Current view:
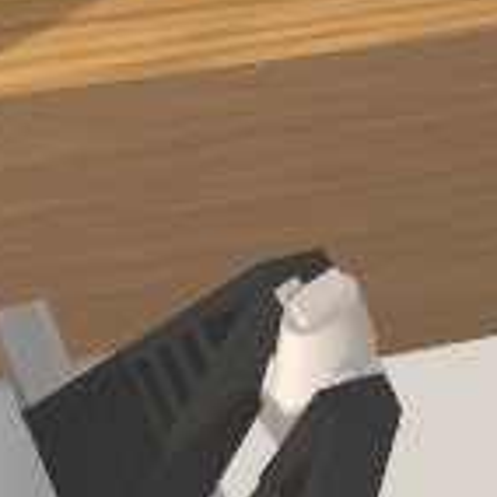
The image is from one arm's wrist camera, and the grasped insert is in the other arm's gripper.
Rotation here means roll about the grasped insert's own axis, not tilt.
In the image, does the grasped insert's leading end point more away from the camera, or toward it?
toward

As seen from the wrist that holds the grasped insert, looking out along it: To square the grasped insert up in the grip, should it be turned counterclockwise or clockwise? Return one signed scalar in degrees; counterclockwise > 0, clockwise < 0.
10

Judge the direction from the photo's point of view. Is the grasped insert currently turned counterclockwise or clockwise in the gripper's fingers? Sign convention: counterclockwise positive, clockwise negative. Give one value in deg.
10
